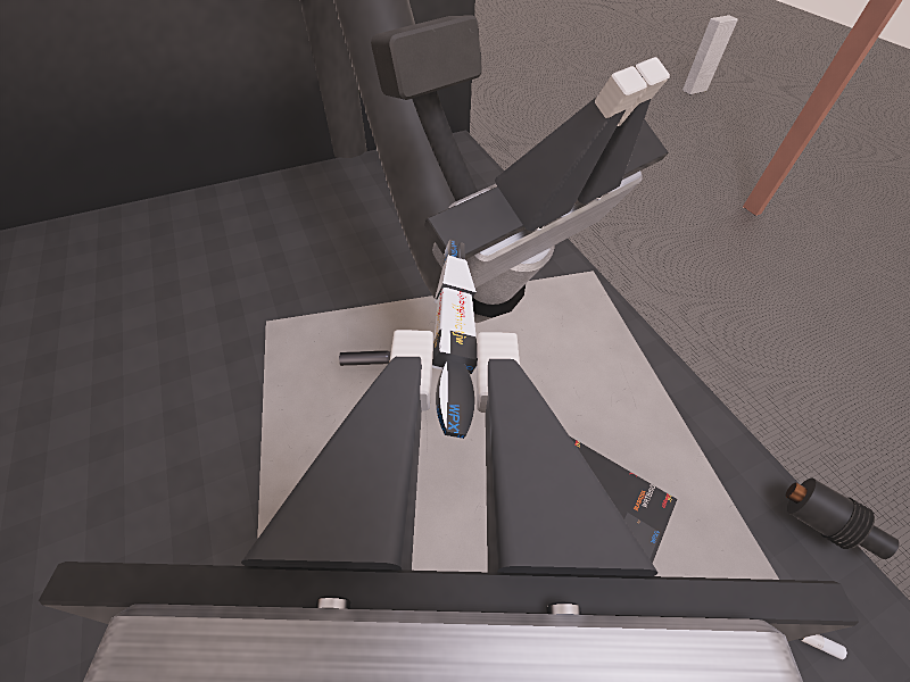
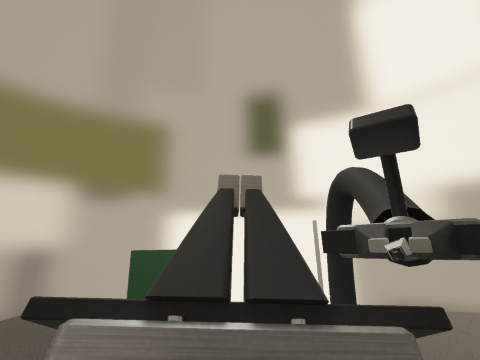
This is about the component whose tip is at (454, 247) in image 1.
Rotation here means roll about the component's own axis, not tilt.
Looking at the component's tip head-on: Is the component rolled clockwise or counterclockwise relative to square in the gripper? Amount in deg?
19° counterclockwise
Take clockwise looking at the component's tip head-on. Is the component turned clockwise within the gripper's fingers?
No
